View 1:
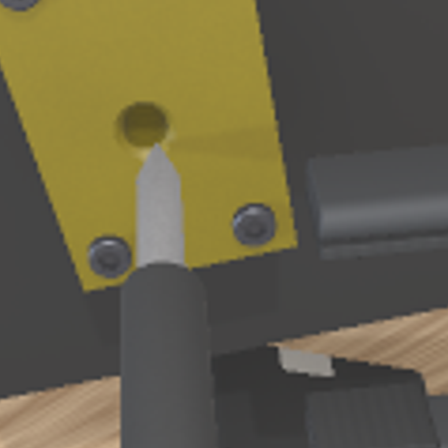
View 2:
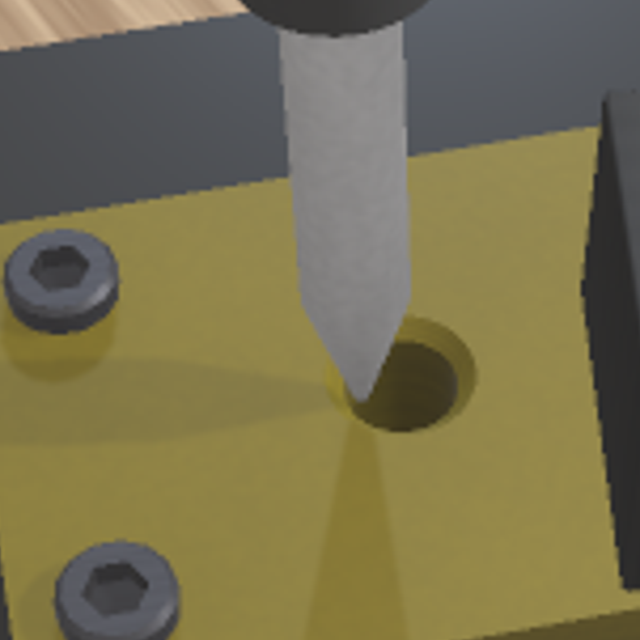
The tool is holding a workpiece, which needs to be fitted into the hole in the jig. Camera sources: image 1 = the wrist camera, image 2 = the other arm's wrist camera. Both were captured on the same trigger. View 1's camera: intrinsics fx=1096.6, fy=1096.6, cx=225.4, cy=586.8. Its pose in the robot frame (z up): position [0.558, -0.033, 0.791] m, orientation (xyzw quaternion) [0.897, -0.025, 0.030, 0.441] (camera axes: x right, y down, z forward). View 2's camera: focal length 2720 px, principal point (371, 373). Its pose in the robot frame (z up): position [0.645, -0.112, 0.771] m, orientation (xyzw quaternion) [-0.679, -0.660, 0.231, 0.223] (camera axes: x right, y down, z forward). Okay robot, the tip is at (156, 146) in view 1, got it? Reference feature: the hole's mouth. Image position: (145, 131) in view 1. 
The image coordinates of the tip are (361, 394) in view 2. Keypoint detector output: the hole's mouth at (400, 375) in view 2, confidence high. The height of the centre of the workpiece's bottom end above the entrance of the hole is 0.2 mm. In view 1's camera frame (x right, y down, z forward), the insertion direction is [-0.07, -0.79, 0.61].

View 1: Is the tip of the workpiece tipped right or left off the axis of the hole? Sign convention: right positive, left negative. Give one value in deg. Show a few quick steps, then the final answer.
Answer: Tip at (156, 146)
50 mm back along its center line: (167, 408)
If it were straight, that would be at (174, 403)
The difference has a component of 6.9 px left
At about 9.46 px/mm, that's 6.9 / 9.46 = 0.7 mm
Its back end leans asin(0.7 / 50) = 1° that way, so its tip points right
=> 1

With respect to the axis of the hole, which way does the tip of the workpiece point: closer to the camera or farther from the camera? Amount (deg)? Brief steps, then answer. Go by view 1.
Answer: If it were straight, the workpiece would be seen about 30° from end-on
It's seen about 31° from end-on
Its back end leans 31 - 30 = 1° farther from the camera, so its tip points closer to the camera
=> 1° closer

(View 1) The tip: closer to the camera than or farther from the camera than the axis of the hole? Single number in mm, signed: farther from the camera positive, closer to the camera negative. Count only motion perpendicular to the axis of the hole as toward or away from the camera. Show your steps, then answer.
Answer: View 1: tip at (156, 146), hole at (145, 131)
View 2: tip at (361, 394), hole at (400, 375)
Let g be the gap along the axis, d the offset away from view 1's camera, and s the offset to the right in view 1
s ≈ 1.4 mm
In view 1 it looks 1.9 mm out along the axis: 0.49 g + 0.87 d - 0.01 s = 1.9
In view 2 it looks -1.0 mm out along the axis: 0.61 g - 0.79 s = -1.0
Solving: g = 0.2 mm, d = 2.1 mm
=> 2.1

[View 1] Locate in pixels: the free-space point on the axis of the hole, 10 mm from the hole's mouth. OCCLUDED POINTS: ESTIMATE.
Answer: (147, 173)

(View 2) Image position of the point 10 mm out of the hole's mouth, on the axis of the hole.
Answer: (398, 255)

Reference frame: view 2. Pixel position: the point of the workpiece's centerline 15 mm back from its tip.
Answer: (350, 207)

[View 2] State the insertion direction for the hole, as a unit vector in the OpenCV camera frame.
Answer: [0.02, 0.61, 0.79]

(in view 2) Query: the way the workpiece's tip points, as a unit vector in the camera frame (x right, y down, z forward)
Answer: [0.03, 0.62, 0.78]

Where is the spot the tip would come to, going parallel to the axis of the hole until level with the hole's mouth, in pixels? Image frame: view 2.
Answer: (361, 396)

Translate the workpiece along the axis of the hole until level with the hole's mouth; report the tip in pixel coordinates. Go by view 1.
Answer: (156, 145)

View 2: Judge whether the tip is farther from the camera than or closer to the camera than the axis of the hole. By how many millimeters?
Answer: 1.4 mm closer

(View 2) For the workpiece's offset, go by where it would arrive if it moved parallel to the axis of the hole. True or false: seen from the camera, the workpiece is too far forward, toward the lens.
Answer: True

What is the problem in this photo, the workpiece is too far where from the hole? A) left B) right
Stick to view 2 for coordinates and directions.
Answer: A
